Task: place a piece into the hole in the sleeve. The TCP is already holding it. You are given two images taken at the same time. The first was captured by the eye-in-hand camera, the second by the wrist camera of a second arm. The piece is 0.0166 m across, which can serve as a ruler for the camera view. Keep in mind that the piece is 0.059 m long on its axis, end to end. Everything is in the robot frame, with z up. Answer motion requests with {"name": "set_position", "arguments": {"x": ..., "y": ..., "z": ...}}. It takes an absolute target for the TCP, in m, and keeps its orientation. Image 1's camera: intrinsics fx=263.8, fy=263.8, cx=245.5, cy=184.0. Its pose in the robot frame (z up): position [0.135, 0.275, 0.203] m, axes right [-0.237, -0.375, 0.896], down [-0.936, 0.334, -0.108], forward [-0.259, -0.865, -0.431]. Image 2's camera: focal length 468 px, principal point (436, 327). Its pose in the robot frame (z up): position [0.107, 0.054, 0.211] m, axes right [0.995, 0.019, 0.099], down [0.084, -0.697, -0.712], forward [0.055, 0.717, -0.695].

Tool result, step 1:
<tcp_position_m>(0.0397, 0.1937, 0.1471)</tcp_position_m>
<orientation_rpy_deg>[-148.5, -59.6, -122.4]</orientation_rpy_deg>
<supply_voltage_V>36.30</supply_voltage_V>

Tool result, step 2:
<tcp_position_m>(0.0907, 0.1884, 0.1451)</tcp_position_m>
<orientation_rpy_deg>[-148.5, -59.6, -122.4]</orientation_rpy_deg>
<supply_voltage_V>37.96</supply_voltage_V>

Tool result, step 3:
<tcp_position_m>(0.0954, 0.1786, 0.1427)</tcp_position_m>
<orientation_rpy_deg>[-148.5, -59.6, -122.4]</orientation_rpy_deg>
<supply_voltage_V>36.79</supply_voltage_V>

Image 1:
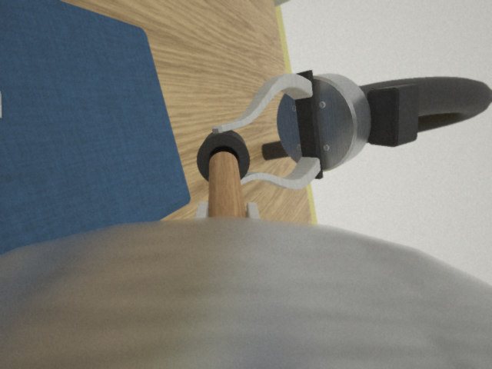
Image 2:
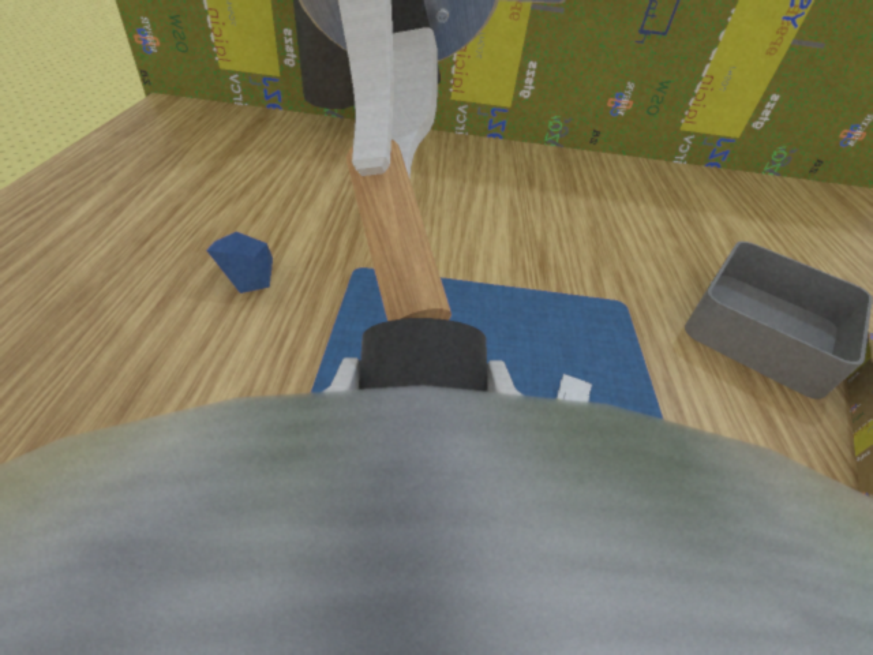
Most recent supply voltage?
36.79 V

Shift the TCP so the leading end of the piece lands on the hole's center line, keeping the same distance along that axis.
{"name": "set_position", "arguments": {"x": 0.0958, "y": 0.1786, "z": 0.1428}}
